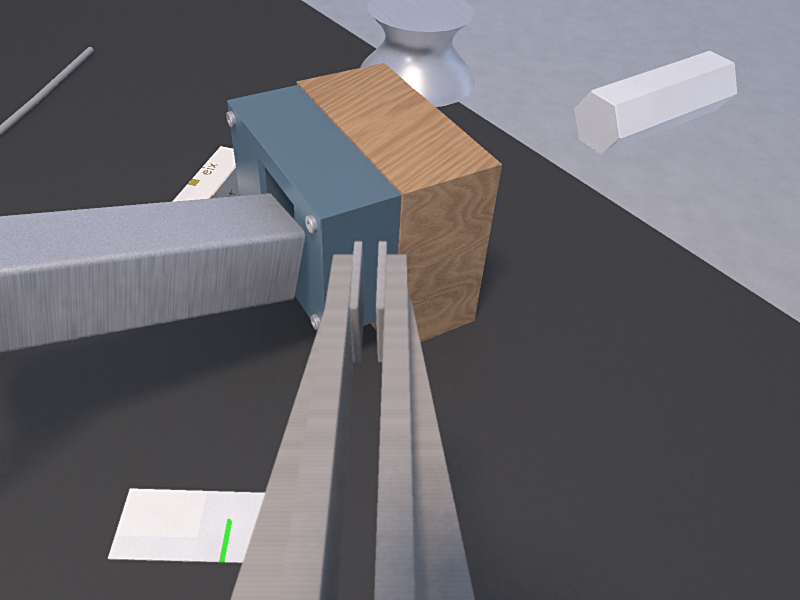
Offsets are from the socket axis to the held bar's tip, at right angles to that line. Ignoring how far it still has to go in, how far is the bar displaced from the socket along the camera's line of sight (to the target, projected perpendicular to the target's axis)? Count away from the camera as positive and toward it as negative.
-11.5 mm

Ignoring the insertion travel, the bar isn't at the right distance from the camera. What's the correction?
Move it farther from the camera.

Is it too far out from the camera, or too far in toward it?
Too far in toward the camera, 11.5 mm.

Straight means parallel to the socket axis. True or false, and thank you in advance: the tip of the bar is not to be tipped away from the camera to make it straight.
True

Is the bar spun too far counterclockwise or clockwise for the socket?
Counterclockwise

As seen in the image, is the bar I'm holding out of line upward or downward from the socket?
downward

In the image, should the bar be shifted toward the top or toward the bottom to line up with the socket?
Toward the top

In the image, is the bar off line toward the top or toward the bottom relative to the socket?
Toward the bottom

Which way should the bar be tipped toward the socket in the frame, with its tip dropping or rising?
rising
